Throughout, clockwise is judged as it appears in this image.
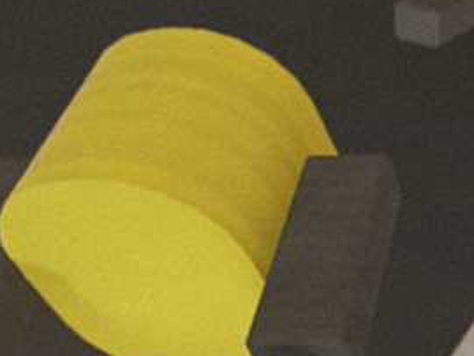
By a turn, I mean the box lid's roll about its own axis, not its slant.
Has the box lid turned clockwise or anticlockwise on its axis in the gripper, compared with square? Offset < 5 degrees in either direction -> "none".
Anticlockwise
